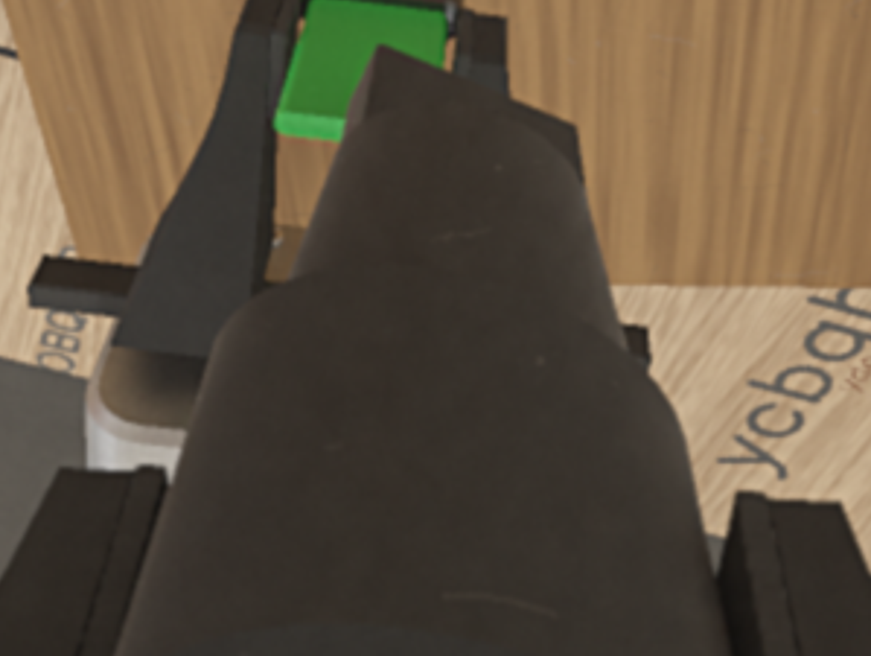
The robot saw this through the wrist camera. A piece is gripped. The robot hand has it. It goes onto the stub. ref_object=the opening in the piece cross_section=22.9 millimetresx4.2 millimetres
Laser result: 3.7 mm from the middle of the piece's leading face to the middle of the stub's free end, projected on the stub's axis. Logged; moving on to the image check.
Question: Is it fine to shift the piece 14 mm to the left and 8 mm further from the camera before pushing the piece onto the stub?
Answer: Not yet. Swing the piece's rear end 7° further from the camera, pivoting on its leading end. Roll it 17° anticlockwise, as seen from its rear end. Then make that move, and push it straight on.

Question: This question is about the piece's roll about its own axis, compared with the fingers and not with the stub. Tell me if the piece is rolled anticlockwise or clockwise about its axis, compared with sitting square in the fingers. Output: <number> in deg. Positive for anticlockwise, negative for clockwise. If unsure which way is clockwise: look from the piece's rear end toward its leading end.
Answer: -22

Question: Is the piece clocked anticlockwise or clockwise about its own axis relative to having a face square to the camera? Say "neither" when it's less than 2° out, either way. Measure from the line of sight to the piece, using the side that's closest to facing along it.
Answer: clockwise
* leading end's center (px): [463, 115]
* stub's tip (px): [356, 132]
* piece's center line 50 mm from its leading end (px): [454, 362]
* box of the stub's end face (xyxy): [275, 111, 437, 153]
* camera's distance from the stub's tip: 17.5 cm
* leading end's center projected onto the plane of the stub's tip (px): [464, 99]
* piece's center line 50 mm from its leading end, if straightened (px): [443, 411]
